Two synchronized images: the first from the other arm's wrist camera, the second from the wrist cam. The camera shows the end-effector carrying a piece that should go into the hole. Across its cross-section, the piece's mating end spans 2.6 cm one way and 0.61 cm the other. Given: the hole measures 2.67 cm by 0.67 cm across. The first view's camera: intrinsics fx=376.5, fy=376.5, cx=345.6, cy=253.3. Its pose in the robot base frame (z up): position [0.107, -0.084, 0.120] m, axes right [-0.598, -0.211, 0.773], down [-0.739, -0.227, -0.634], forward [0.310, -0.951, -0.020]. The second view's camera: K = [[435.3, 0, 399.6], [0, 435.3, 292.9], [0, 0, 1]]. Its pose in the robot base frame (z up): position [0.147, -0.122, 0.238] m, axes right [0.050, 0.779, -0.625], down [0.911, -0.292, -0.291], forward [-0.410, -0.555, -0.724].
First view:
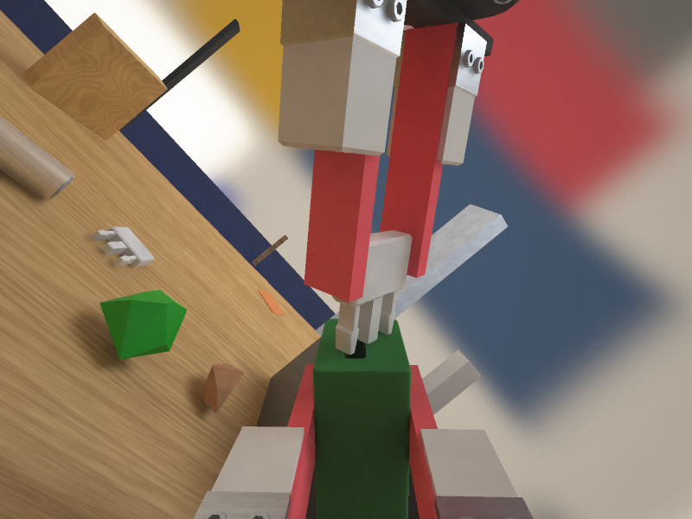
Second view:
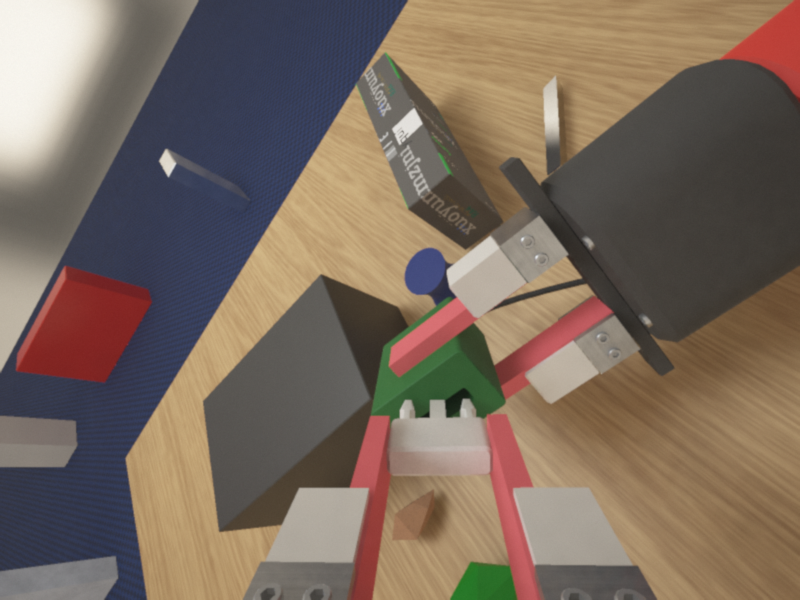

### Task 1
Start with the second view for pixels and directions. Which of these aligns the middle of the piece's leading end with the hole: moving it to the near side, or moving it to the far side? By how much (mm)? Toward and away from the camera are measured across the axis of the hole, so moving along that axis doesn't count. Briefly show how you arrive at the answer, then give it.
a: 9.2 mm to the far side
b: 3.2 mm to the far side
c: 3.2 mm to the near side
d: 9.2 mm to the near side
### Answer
The second view: leading end at (437, 407), hole at (440, 413)
The first view: leading end at (364, 339), hole at (355, 340)
Let g be the gap along the axis, d the offset away from the second view's camera, and s the offset to the right in the second view
s ≈ -1.1 mm
In the second view it looks -2.2 mm out along the axis: 0.56 g + 0.83 d = -2.2
In the first view it looks 0.3 mm out along the axis: 0.92 g + 0.23 d - 0.31 s = 0.3
Solving: g = 0.7 mm, d = -3.2 mm
Answer: b

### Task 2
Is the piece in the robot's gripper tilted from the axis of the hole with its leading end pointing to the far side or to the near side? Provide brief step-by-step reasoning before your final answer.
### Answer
Leading end at (437, 407)
30 mm back along its center line: (439, 453)
If it were straight, that would be at (440, 465)
The difference has a component of 11.6 px to the near side
At about 2.81 px/mm, that's 11.6 / 2.81 = 4.1 mm
Its rear end leans asin(4.1 / 30) = 8° that way, so its leading end points to the far side
Answer: Far side

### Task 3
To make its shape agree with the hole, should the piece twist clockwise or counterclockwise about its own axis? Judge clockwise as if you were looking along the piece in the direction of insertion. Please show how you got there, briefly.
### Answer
Across its leading end, its midline runs from (405, 407) to (470, 406)
Matched to the hole, that would run from (412, 425) to (463, 388)
So it's rolled about 37° clockwise
Answer: Counterclockwise

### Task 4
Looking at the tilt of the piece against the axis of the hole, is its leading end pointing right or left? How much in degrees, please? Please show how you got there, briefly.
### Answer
Leading end at (437, 407)
30 mm back along its center line: (439, 453)
If it were straight, that would be at (440, 465)
The difference has a component of 1.0 px left
At about 3.42 px/mm, that's 1.0 / 3.42 = 0.3 mm
Its rear end leans asin(0.3 / 30) = 1° that way, so its leading end points right
Answer: Right, 1°

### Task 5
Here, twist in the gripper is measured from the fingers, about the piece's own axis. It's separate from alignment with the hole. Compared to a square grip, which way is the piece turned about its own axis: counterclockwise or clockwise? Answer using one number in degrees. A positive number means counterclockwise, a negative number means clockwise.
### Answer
0
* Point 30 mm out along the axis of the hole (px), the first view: (354, 251)
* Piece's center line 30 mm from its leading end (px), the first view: (376, 252)
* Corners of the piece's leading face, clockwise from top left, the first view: (334, 347), (377, 326), (391, 332), (349, 355)
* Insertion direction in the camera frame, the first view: [0.01, 0.98, 0.18]
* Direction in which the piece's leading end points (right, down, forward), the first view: [-0.10, 0.96, 0.25]
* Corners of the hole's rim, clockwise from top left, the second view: (406, 426), (464, 386), (476, 399), (418, 438)
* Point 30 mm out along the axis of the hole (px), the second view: (445, 472)
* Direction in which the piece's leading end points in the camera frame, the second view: [0.07, -0.19, 0.98]
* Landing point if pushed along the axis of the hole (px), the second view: (437, 406)
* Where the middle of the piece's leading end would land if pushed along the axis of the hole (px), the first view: (364, 341)
